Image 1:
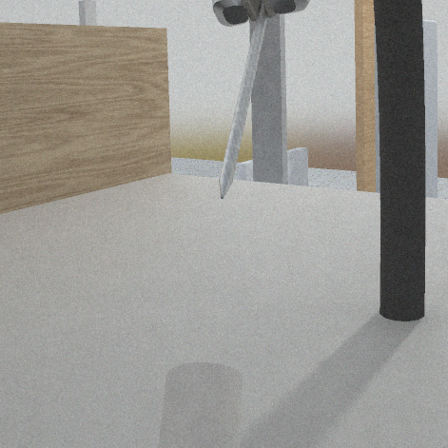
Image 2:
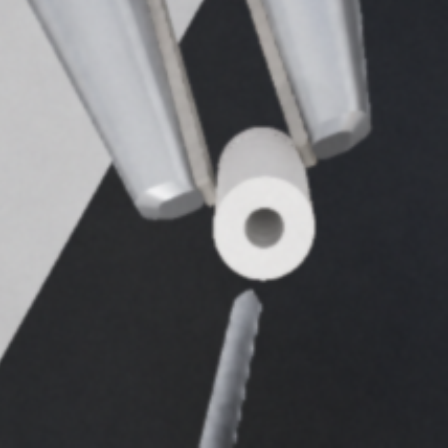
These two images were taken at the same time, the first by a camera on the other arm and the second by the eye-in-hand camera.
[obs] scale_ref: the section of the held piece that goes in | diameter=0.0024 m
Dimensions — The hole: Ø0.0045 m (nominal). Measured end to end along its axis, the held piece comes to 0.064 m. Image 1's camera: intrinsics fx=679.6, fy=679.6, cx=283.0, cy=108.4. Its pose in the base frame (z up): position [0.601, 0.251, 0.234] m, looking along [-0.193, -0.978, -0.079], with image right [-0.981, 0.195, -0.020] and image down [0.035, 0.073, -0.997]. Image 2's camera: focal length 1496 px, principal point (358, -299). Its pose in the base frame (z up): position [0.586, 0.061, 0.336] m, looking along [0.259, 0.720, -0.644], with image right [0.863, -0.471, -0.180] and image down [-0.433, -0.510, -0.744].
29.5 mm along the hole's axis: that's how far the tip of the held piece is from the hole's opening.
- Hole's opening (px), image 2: (264, 227)

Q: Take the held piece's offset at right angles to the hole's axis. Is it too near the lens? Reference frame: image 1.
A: Yes

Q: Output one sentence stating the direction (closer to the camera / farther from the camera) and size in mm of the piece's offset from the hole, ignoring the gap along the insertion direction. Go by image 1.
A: The piece is 2.7 mm closer to the camera.
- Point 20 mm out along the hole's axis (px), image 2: (267, 283)
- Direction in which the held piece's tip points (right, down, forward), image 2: [0.01, 0.00, 1.00]
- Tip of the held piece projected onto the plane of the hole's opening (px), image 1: (208, 370)

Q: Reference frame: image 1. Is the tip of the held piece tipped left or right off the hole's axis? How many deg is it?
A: Left, 7 deg

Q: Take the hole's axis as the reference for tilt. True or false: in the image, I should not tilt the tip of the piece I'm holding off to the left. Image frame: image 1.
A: True
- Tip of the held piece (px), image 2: (250, 291)
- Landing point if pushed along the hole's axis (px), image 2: (249, 207)
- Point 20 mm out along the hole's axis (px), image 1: (214, 255)

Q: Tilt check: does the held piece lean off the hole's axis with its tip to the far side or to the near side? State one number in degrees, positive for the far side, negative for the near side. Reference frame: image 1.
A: -2

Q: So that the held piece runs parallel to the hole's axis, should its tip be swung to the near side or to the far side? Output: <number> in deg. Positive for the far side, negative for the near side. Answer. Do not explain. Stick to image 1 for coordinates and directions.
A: 2
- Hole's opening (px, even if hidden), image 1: (204, 377)
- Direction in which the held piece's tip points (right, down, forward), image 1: [-0.11, 0.71, -0.70]
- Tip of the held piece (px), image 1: (221, 198)
